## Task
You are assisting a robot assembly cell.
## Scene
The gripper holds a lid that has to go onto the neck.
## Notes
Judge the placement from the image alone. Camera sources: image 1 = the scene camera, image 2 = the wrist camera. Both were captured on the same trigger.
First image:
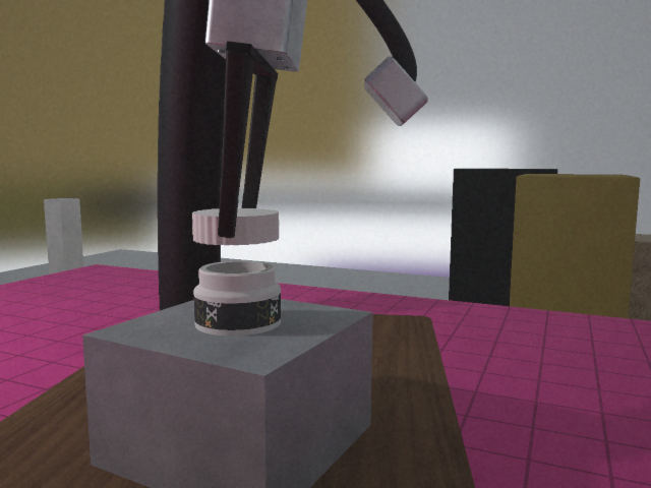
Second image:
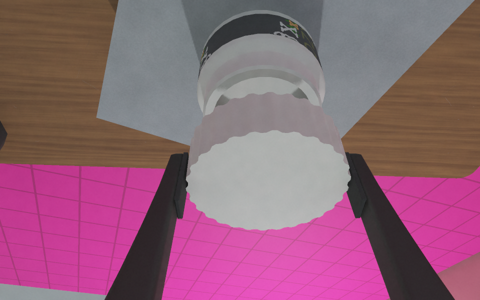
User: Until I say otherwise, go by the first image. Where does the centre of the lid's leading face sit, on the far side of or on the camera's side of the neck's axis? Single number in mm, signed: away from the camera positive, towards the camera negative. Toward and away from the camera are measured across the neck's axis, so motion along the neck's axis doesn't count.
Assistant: 0.0

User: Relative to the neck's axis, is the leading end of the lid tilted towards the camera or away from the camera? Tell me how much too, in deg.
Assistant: 1 degree away

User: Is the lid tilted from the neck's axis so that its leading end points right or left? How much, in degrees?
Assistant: 0 degrees
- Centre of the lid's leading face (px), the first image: [236, 238]
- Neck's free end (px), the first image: [237, 267]
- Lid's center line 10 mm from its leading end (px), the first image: [236, 224]
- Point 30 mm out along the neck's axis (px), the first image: [236, 225]
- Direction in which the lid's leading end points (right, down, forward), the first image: [-0.01, 0.99, 0.16]
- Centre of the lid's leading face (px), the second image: [264, 151]
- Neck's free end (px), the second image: [262, 117]
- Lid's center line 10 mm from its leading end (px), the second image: [266, 170]
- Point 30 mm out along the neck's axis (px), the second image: [265, 169]
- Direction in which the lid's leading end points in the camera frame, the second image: [-0.02, -0.73, 0.68]
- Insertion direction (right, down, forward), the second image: [-0.01, -0.73, 0.68]
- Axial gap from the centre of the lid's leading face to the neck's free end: 20.5 mm
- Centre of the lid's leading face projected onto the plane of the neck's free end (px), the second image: [262, 118]
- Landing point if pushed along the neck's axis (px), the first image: [237, 267]
